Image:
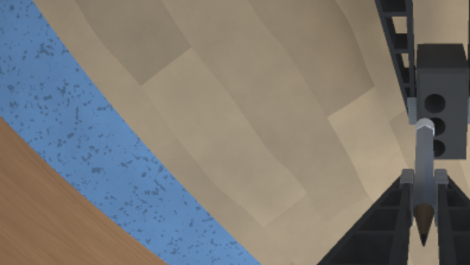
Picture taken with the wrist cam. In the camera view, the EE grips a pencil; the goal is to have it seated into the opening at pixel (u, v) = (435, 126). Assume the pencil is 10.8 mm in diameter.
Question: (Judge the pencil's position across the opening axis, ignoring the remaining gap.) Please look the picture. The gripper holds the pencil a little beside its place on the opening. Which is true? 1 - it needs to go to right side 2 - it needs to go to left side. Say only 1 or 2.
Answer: 1
